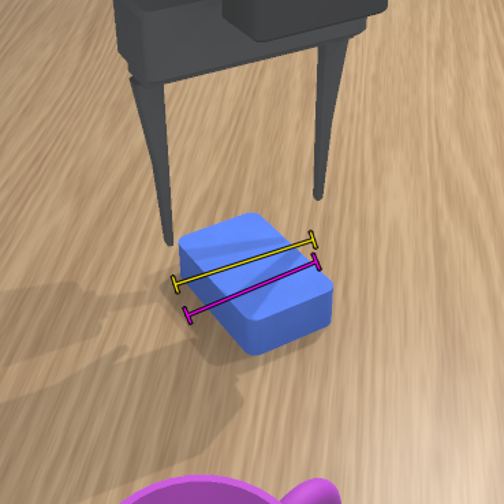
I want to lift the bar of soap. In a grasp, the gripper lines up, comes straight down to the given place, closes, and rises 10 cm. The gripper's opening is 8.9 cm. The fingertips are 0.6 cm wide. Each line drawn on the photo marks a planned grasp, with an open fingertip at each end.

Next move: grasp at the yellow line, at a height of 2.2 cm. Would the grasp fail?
No.
